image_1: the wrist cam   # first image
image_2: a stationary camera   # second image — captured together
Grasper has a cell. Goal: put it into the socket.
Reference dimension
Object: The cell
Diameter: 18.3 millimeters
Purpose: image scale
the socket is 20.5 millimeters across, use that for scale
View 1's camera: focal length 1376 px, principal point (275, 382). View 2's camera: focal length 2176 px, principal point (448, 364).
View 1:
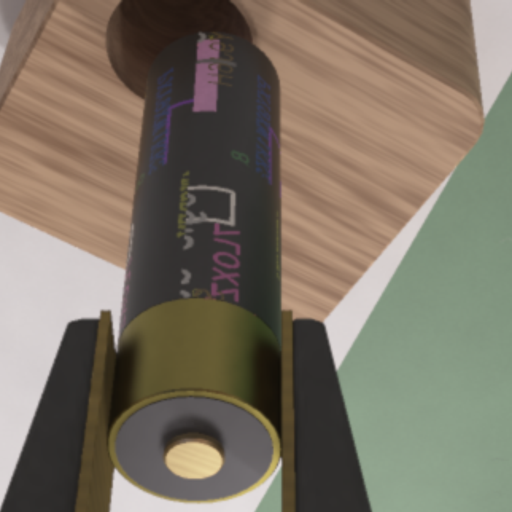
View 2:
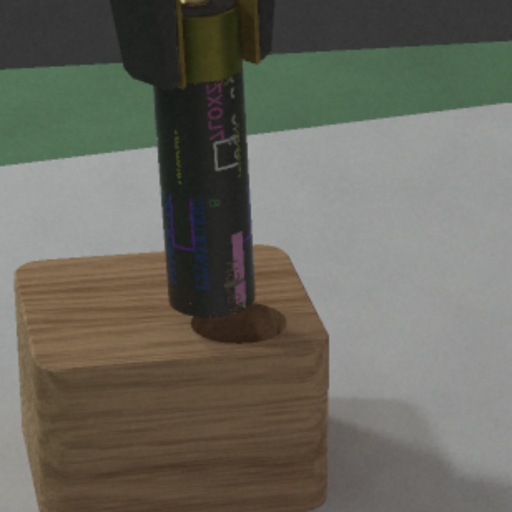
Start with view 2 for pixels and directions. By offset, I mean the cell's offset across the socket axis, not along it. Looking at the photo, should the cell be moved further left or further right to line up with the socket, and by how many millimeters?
Further right, 6 mm
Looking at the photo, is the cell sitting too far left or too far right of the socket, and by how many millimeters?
Too far left, 6 mm
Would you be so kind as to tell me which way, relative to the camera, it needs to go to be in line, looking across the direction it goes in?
Away from the camera
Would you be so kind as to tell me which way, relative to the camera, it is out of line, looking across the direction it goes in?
Toward the camera
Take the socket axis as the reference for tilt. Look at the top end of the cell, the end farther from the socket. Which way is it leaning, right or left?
Left
